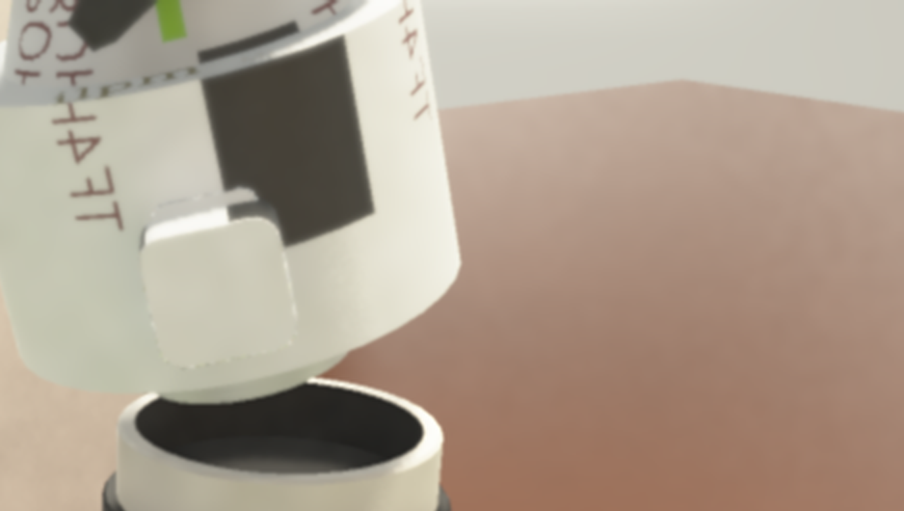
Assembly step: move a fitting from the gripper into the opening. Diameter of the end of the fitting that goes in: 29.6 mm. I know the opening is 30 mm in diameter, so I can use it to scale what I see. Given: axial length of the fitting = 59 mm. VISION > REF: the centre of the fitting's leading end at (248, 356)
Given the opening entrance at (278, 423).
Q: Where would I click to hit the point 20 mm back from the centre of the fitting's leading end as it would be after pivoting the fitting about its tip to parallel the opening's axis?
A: (255, 160)

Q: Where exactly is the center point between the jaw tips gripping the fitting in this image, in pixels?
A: (96, 9)

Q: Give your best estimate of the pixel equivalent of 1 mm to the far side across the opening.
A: 3.1

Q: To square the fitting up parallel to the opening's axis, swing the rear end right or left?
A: right

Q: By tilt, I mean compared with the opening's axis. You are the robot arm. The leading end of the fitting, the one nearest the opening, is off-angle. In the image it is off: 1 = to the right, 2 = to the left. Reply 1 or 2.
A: 1

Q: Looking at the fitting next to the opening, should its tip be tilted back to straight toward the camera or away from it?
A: Its tip should be tilted back toward the camera.

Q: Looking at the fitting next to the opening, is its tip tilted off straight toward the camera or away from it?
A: Its tip is tilted off away from the camera.

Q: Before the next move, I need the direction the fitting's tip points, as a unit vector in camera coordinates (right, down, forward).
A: [0.23, 0.88, 0.43]

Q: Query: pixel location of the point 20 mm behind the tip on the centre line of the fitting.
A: (208, 169)

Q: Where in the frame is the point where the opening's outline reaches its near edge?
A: (277, 474)

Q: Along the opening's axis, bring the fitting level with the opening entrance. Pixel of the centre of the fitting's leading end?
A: (245, 423)

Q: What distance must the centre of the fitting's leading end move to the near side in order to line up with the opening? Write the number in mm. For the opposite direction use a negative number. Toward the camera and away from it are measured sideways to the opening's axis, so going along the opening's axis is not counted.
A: 0
